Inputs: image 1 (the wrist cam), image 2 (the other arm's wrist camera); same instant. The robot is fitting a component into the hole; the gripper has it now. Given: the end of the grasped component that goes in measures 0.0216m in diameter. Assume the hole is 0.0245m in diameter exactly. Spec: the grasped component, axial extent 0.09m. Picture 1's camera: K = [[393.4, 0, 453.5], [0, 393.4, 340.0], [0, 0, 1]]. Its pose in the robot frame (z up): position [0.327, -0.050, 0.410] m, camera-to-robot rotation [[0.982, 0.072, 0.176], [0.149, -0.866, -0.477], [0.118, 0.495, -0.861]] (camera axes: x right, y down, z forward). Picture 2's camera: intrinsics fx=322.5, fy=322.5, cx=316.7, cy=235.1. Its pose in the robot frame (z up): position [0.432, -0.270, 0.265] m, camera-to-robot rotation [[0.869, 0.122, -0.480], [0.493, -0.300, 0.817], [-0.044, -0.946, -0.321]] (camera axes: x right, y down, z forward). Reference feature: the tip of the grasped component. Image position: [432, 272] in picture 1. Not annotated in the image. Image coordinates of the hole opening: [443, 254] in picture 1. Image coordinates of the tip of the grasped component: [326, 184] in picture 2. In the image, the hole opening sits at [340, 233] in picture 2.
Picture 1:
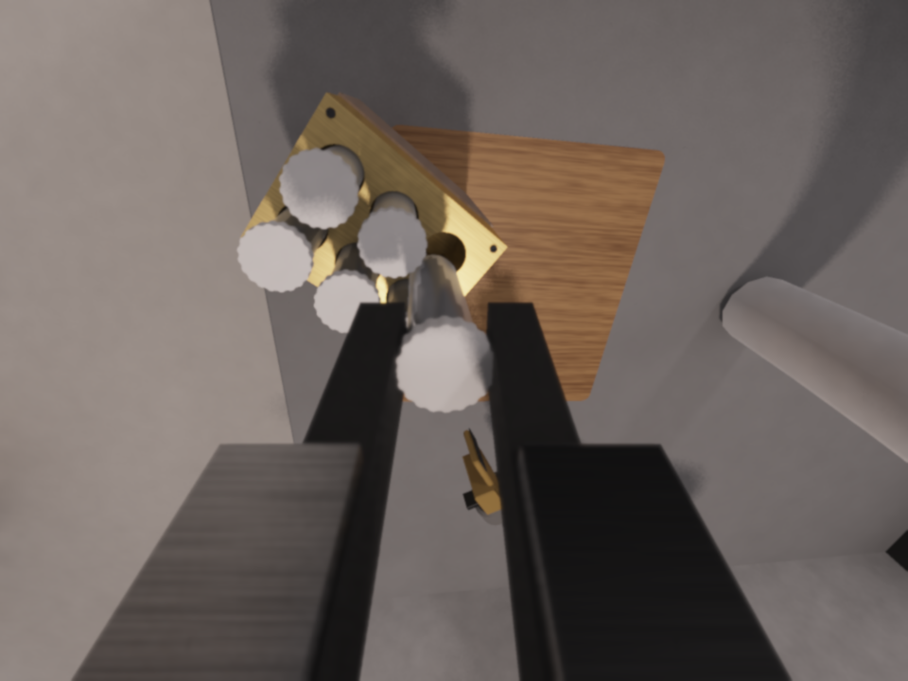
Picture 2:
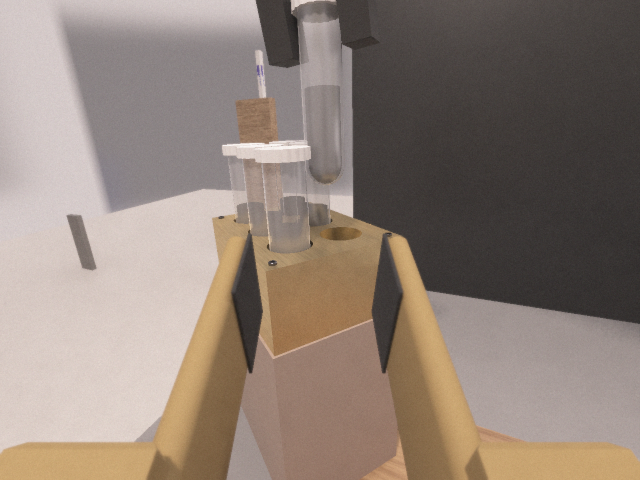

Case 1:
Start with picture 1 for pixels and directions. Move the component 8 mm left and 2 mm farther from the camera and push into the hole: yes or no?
No. That move goes the wrong way. Swing the component's tail end 4° farther from the camera, pivoting on its tip. Shift the component 8 mm right and 2 mm farther from the camera. Then guide it straight in.
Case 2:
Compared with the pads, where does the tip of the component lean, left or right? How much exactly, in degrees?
Left, 5°
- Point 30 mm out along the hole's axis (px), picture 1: [449, 274]
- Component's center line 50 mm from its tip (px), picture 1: [438, 313]
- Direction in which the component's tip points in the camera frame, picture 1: [-0.09, -0.44, 0.89]
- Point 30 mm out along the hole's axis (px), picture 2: [339, 181]
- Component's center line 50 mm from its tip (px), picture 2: [322, 87]
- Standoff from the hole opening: 28 mm
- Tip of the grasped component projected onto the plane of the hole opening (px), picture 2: [327, 232]
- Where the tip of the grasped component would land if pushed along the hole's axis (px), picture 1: [428, 254]
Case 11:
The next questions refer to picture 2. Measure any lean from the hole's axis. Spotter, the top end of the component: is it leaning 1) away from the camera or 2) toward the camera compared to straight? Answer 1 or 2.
1
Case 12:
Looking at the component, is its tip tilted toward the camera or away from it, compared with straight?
toward
